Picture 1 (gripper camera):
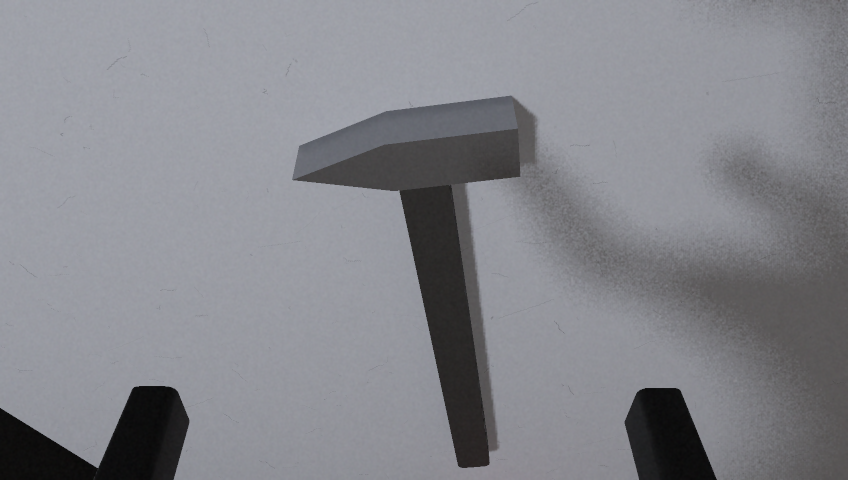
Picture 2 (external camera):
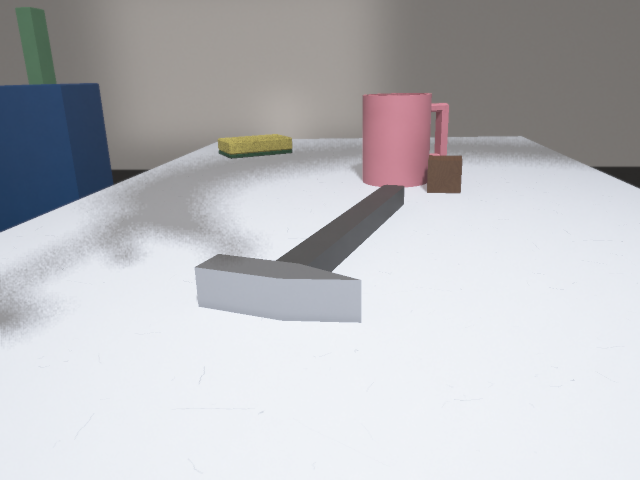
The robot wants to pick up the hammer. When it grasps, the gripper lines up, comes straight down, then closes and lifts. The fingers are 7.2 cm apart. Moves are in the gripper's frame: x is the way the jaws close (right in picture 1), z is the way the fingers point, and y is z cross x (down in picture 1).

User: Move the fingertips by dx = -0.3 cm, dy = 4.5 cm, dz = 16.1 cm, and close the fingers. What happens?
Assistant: A finger hits the hammer on the way in.
